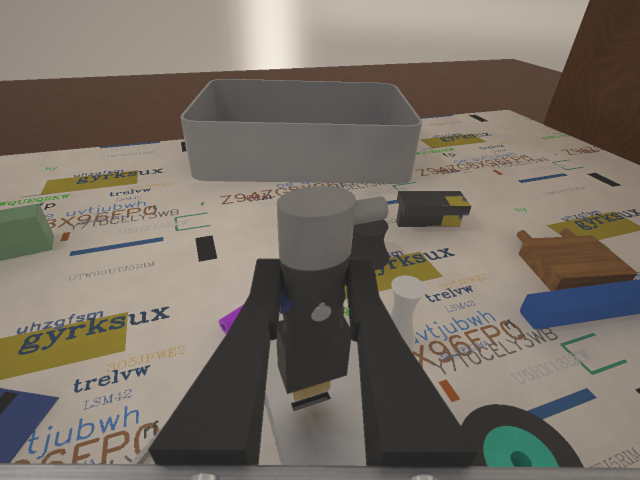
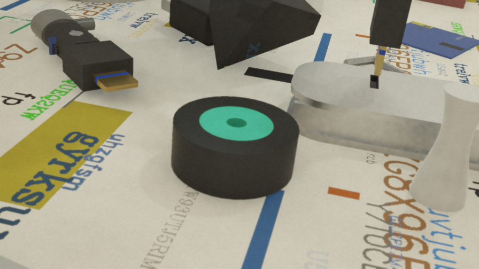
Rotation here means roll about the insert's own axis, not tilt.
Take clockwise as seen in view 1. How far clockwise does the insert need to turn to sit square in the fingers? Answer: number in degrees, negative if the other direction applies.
20

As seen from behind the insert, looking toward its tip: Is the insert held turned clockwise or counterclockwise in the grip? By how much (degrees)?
20° counterclockwise

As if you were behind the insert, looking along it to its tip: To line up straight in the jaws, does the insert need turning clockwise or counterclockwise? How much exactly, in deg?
20° clockwise
